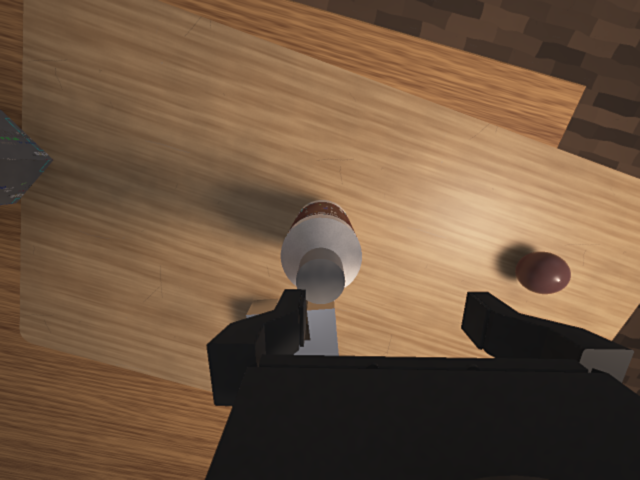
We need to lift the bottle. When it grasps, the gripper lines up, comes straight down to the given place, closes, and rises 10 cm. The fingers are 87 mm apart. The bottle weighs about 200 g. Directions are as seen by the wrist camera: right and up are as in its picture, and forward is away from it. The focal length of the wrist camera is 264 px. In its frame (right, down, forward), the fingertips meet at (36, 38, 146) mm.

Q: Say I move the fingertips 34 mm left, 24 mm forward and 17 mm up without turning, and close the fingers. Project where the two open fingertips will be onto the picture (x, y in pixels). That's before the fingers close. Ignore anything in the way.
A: (256, 272) and (390, 273)

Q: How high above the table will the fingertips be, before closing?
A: 114 mm

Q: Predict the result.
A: It's held firmly, and lifts cleanly.
